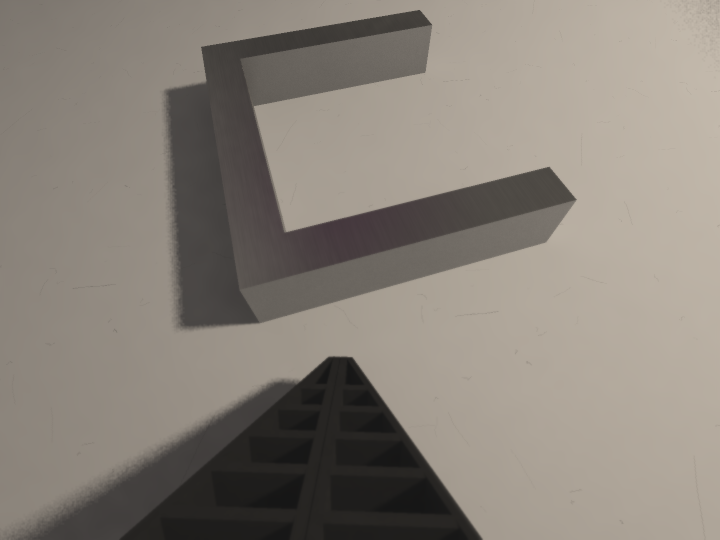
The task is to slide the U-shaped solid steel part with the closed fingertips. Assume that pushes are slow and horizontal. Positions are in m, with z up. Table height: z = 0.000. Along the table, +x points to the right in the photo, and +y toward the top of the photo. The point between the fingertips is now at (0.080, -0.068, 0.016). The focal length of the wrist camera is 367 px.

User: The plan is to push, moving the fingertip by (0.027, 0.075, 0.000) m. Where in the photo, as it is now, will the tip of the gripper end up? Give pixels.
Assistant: (405, 207)

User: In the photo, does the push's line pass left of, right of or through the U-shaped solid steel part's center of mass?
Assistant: Right of it

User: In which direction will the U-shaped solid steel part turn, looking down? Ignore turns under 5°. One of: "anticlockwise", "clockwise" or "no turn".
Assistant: anticlockwise
